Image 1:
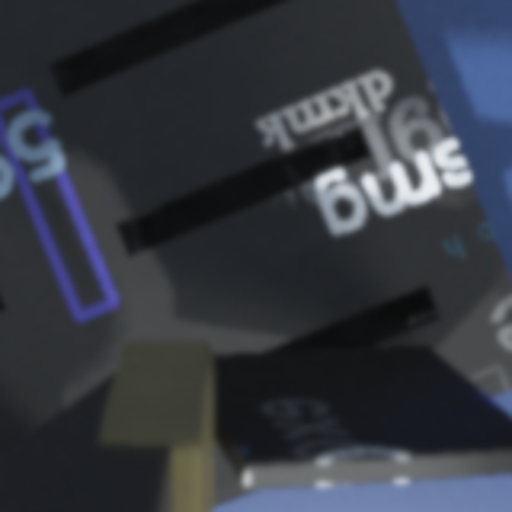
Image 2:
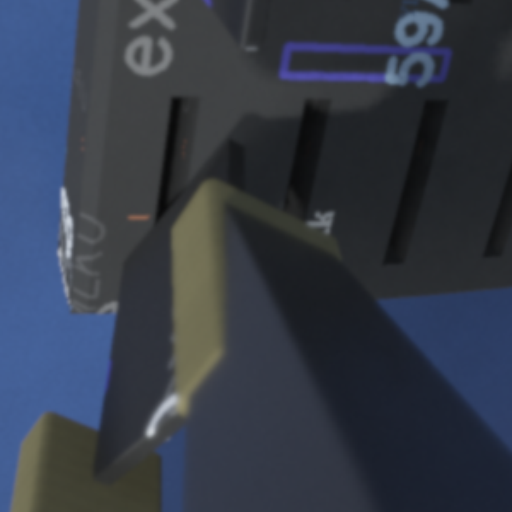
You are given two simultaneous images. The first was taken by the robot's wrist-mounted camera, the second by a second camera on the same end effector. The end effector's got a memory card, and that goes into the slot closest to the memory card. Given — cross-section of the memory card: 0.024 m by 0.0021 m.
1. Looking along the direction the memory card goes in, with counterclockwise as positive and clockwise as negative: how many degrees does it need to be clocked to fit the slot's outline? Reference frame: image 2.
23°
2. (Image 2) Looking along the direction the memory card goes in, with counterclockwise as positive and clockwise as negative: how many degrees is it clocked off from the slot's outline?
-23°
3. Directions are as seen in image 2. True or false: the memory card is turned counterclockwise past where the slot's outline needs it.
False
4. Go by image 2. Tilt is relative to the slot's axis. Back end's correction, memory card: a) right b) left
a
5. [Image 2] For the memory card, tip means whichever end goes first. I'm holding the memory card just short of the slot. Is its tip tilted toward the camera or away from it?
Toward the camera.
